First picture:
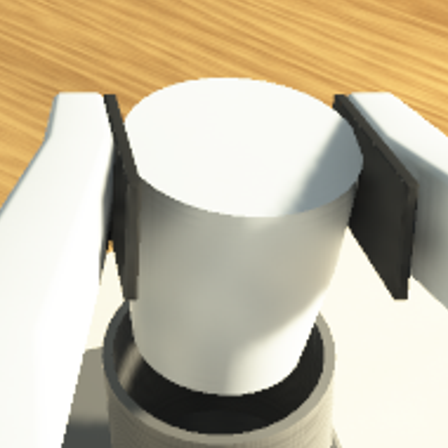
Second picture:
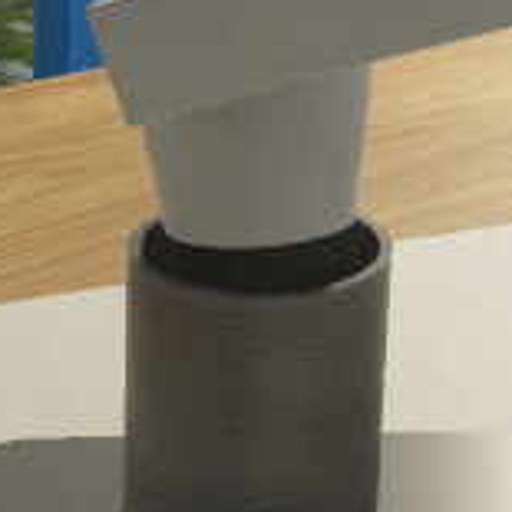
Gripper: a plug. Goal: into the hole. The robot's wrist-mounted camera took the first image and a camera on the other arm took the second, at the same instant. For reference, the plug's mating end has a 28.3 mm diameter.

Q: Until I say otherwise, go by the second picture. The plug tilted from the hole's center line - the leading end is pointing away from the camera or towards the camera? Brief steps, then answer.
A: If it were straight, the plug would be seen about 67° from end-on
It's seen about 75° from end-on
Its rear end leans 75 - 67 = 8° away from the camera, so its leading end points towards the camera
=> Towards

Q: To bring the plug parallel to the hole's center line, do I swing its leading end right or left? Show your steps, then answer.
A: Leading end at (261, 221)
10 mm back along its center line: (257, 143)
If it were straight, that would be at (263, 146)
The difference has a component of 6.5 px left
At about 8.34 px/mm, that's 6.5 / 8.34 = 0.8 mm
Its rear end leans asin(0.8 / 10) = 5° that way, so its leading end points right
=> Left
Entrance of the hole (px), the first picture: (217, 349)
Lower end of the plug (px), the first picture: (216, 334)
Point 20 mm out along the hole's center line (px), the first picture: (214, 249)
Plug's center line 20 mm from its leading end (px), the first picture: (231, 221)
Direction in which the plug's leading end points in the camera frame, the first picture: [0.00, 0.82, 0.57]
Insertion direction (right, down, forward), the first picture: [0.12, 0.76, 0.64]
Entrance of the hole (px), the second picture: (261, 243)
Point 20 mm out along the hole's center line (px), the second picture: (267, 93)
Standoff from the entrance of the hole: 3.0 mm
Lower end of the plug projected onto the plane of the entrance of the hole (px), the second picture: (260, 243)
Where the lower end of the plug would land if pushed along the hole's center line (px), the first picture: (217, 348)

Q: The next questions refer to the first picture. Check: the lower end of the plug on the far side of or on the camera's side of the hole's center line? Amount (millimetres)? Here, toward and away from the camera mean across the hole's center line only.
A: 0.2 mm to the far side
